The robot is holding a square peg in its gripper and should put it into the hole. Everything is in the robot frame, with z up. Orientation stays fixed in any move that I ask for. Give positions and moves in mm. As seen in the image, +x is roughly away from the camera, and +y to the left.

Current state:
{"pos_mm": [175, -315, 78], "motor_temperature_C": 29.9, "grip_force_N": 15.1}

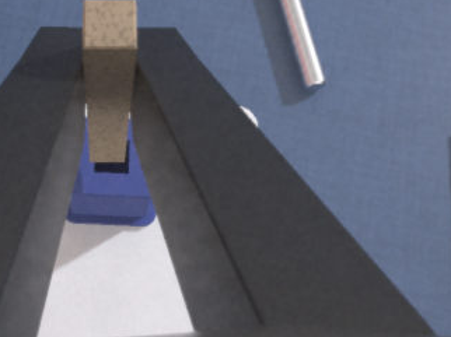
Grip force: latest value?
15.1 N
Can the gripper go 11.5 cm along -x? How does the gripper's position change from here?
[-115, 0, 0]
